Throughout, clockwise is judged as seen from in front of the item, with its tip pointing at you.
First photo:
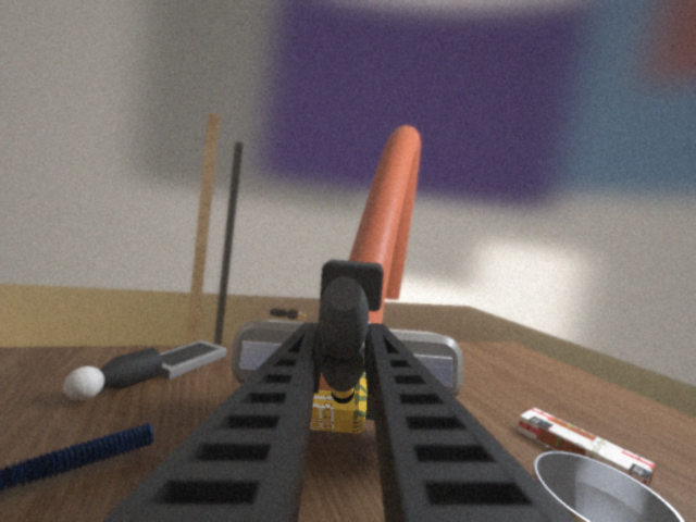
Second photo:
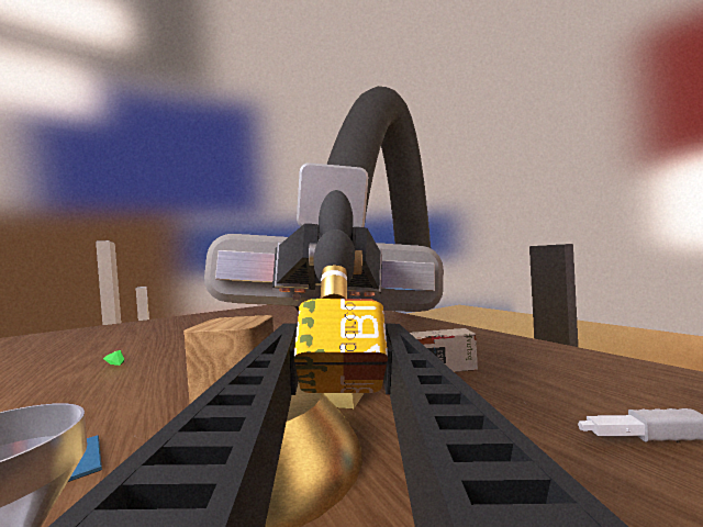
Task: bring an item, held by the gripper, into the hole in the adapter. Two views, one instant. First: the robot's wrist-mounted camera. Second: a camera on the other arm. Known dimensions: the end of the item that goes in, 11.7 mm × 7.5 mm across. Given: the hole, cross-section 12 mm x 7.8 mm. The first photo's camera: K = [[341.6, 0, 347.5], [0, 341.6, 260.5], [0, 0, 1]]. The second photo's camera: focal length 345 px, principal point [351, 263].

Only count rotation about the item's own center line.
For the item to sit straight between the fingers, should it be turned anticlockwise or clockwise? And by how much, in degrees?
clockwise, 3.4°
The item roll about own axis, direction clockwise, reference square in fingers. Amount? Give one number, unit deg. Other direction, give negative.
-3.4
